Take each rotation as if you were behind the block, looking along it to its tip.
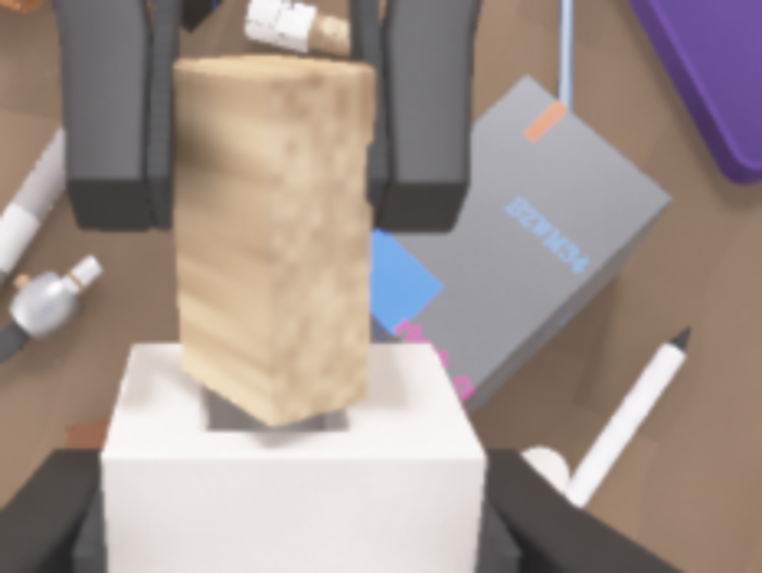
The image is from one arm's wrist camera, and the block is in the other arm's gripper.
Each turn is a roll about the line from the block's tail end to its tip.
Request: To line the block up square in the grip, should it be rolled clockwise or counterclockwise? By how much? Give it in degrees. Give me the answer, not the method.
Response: 31 degrees clockwise
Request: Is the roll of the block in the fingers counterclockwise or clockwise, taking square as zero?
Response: counterclockwise
